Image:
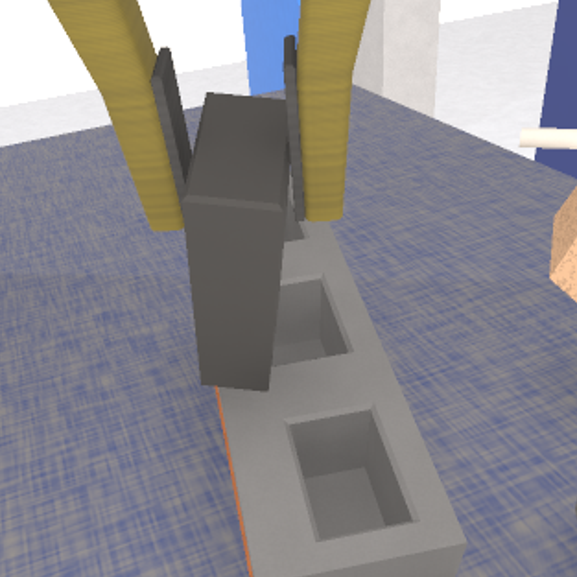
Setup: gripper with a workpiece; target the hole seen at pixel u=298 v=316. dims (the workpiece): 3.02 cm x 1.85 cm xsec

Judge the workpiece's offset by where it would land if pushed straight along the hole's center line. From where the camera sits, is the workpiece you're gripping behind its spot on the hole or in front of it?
In front

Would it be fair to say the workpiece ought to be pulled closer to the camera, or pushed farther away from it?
pushed

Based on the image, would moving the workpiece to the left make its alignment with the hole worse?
Yes

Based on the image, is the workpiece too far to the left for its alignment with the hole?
Yes

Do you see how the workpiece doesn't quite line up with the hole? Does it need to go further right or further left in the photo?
It needs to go further right.

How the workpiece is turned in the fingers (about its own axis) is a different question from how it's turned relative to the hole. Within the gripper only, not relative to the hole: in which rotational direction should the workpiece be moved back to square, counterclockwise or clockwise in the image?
Counterclockwise

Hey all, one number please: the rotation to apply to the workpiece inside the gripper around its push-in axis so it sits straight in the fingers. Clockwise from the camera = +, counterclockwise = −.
-5.2°

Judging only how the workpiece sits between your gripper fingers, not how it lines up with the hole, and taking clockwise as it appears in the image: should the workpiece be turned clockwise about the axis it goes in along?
No

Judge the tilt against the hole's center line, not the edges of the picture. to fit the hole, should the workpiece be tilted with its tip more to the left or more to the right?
right

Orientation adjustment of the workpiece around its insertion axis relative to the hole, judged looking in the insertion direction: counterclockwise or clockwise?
counterclockwise

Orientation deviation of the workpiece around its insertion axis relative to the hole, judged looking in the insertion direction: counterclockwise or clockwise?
clockwise

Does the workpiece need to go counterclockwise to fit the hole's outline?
Yes

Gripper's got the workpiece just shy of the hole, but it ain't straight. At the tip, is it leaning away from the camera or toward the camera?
Away
